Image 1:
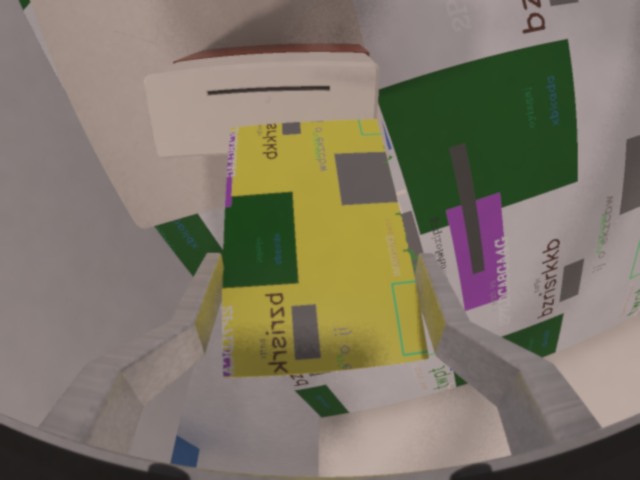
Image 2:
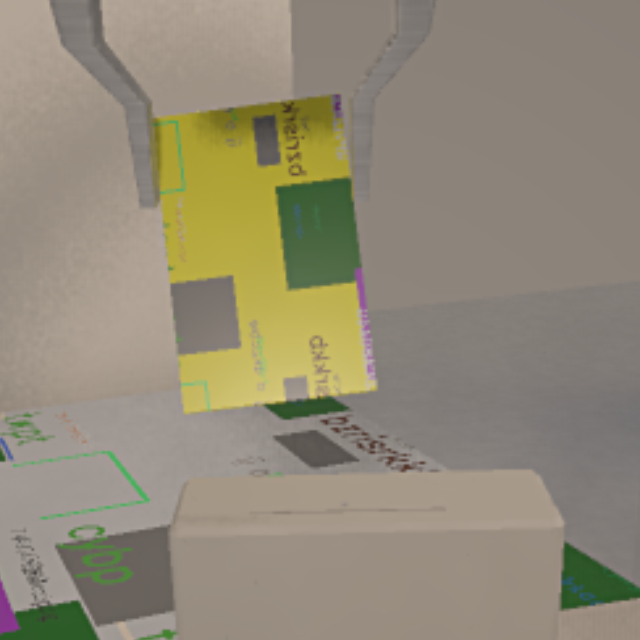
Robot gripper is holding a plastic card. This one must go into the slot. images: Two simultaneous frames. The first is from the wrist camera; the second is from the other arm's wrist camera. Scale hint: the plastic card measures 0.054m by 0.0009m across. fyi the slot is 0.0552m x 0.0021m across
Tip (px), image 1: (304, 122)
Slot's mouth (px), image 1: (267, 89)
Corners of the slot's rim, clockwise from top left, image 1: (207, 91), (329, 86), (329, 91), (208, 95)
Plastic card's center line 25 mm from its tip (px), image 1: (309, 175)
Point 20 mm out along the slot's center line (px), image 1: (259, 100)
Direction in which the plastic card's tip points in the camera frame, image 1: [-0.09, -0.89, 0.44]
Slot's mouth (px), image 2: (346, 510)
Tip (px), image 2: (280, 402)
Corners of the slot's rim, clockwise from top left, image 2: (249, 511), (442, 506), (443, 508), (249, 513)
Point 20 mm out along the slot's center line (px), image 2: (344, 442)
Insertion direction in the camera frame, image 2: [0.03, 0.93, 0.37]
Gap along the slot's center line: 30.2 mm
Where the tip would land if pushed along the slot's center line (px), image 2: (284, 503)
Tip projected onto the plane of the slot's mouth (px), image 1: (307, 102)
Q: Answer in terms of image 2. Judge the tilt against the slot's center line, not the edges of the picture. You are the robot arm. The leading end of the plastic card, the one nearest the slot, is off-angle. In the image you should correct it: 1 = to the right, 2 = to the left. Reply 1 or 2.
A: 2
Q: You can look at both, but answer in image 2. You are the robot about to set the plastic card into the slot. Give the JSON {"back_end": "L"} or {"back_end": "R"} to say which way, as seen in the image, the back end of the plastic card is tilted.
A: {"back_end": "L"}
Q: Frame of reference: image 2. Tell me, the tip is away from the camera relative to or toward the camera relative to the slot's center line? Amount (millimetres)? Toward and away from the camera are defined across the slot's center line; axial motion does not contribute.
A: 6.4 mm away
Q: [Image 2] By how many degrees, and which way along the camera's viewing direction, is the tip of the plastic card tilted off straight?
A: 27.0° toward the camera
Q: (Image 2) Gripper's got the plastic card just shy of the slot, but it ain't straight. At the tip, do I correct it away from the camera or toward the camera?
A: Away
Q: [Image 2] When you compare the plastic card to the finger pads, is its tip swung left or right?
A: Right
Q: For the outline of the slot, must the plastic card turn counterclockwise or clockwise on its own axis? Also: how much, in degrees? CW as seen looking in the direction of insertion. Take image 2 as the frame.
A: 0.0°
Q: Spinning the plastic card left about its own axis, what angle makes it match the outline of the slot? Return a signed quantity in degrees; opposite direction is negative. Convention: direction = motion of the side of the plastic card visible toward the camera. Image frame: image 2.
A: 0.0
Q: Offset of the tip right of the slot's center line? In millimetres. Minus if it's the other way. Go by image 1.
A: 17.6
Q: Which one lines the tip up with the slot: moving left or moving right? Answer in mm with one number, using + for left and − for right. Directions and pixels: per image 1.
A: 17.6
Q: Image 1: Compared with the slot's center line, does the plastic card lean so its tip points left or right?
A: Left
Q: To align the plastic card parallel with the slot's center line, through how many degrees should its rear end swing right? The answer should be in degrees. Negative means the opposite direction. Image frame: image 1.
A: -5.4
